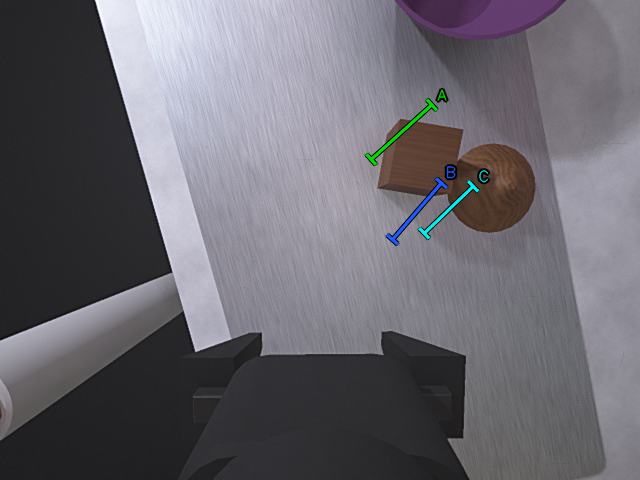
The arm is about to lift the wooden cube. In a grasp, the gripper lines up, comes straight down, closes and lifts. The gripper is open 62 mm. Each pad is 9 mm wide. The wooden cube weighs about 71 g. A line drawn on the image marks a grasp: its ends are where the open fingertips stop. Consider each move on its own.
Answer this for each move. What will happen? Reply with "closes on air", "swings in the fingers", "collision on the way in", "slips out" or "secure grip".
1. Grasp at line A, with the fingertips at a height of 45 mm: slips out
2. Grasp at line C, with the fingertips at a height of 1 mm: collision on the way in
